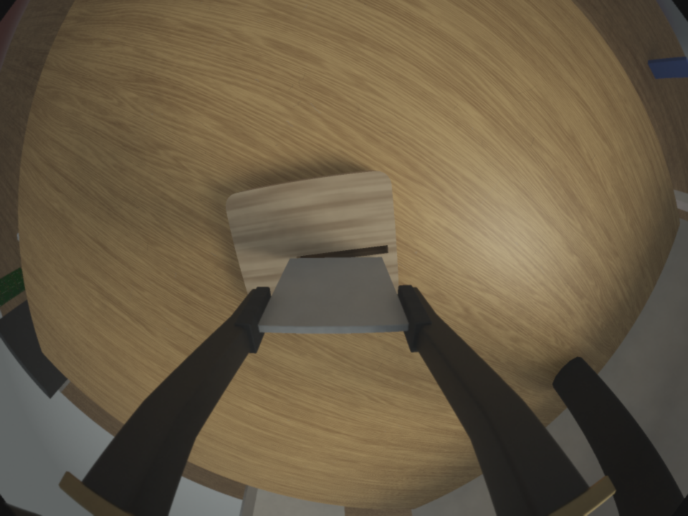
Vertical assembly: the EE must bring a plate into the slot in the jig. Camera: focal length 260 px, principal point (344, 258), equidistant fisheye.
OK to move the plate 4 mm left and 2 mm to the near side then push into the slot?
No. That move goes the wrong way. Turn the plate 6.7° counterclockwise, as seen from its rear end. Shift the plate 4 mm right and 2 mm to the near side. Then slide it straight in.
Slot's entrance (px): (342, 254)
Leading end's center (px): (335, 260)
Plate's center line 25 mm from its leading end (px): (335, 275)
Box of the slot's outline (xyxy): [296, 245, 388, 264]
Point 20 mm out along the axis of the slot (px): (342, 265)
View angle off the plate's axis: 21.4°
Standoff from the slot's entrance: 7 mm
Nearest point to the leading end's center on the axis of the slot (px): (342, 258)
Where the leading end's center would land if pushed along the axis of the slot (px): (335, 256)
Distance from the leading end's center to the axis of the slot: 5 mm
